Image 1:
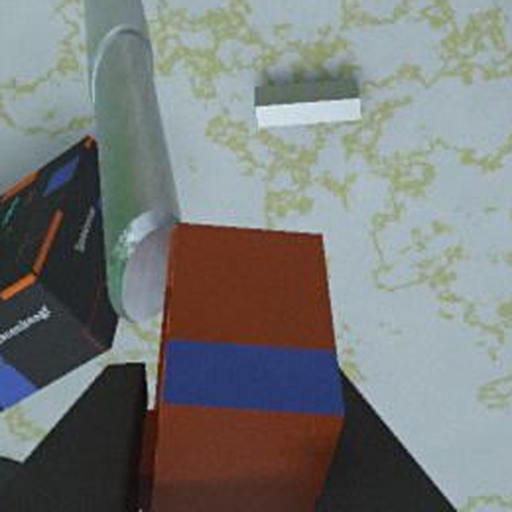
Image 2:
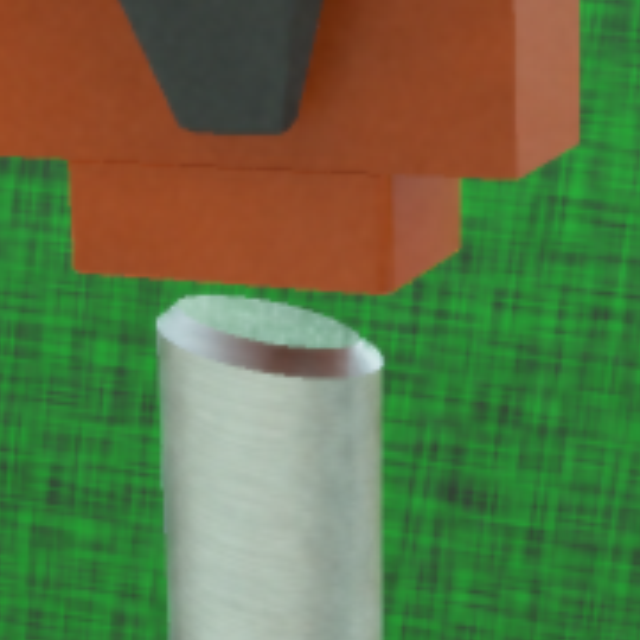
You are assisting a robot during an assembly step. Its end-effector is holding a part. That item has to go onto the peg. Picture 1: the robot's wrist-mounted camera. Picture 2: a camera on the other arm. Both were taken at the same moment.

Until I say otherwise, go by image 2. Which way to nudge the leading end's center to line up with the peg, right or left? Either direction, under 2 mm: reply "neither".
neither

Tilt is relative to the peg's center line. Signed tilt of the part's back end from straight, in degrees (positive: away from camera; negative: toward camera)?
+12°

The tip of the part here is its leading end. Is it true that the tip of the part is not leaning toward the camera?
No

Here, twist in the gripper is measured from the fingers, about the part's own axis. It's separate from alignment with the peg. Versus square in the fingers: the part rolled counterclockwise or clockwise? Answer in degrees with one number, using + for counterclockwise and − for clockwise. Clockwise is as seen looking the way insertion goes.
-6

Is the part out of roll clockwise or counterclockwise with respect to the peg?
counterclockwise

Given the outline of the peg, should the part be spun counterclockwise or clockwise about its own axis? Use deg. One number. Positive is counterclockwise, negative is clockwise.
-6

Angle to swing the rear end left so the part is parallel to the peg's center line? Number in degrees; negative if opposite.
-1

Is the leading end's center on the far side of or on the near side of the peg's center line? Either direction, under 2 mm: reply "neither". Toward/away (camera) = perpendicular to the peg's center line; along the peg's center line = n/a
near side

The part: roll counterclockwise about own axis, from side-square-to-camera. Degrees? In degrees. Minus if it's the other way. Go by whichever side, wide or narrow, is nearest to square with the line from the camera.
-24

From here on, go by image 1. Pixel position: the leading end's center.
(228, 304)

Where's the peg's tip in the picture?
(148, 277)

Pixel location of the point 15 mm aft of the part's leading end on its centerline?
(227, 402)

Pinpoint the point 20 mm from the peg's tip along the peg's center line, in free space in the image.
(163, 386)

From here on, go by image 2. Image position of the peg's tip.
(266, 321)

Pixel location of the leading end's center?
(267, 260)

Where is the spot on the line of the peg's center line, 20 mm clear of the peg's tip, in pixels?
(262, 117)

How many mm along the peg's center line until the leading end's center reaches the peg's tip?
11 mm

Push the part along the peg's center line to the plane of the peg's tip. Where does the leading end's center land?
(269, 375)

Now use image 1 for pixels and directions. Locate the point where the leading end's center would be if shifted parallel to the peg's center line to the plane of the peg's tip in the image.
(214, 251)

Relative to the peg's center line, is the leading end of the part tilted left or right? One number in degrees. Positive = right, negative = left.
11
